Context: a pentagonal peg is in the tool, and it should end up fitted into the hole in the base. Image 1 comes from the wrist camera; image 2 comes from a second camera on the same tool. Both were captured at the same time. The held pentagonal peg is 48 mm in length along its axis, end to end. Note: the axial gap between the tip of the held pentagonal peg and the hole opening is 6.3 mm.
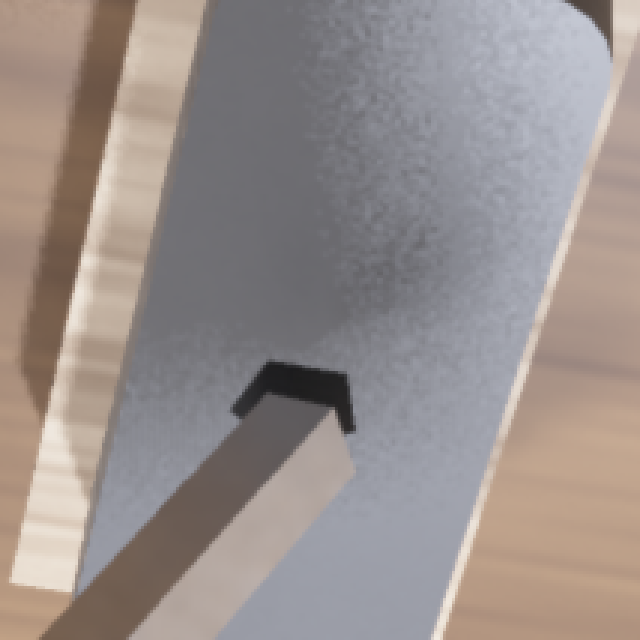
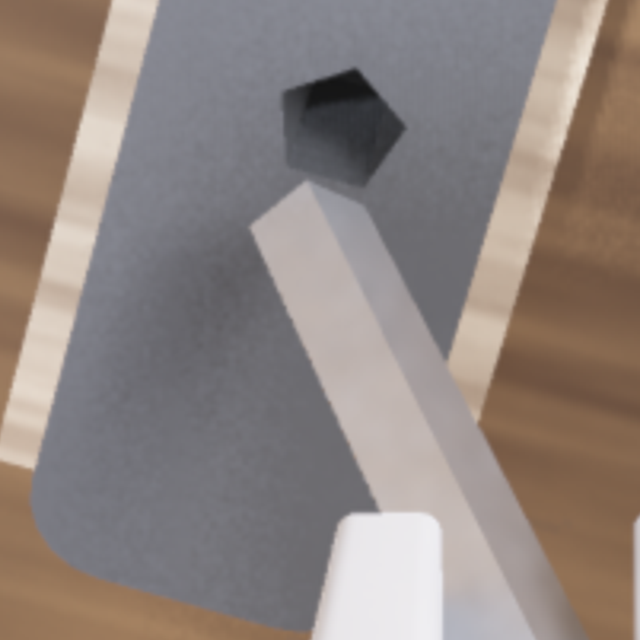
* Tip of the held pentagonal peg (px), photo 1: [305, 439]
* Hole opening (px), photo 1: [297, 405]
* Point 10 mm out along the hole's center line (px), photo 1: [282, 531]
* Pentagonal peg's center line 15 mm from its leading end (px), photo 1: [171, 590]
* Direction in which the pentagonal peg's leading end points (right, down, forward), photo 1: [0.32, -0.34, 0.89]
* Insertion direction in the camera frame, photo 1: [-0.06, -0.54, 0.84]
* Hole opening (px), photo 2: [338, 128]
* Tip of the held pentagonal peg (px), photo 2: [305, 228]
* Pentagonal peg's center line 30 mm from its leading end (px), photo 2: [472, 570]
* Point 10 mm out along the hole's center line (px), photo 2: [318, 199]
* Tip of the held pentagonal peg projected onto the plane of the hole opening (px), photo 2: [318, 182]
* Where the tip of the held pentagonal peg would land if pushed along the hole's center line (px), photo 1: [313, 362]
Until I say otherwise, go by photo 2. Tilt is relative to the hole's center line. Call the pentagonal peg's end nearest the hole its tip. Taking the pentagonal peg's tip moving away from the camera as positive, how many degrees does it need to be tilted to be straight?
5°
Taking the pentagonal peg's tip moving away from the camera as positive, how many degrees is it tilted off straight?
-5°
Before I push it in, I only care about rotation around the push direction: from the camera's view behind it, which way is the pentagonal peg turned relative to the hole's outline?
Counterclockwise
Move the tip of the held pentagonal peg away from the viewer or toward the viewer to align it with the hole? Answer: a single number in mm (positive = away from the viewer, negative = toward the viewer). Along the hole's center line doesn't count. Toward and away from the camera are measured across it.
-3.6
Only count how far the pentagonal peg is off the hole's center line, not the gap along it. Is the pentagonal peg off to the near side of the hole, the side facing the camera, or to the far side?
far
